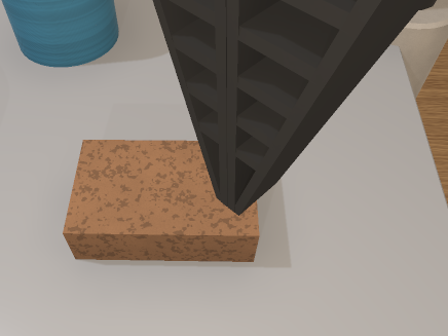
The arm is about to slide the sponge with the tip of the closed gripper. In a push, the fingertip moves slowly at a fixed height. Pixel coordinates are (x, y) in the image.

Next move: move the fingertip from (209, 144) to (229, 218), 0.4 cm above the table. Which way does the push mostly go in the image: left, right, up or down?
down

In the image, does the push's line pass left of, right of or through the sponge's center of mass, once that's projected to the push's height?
Right of it

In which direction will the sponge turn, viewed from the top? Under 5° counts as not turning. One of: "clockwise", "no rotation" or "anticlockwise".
clockwise
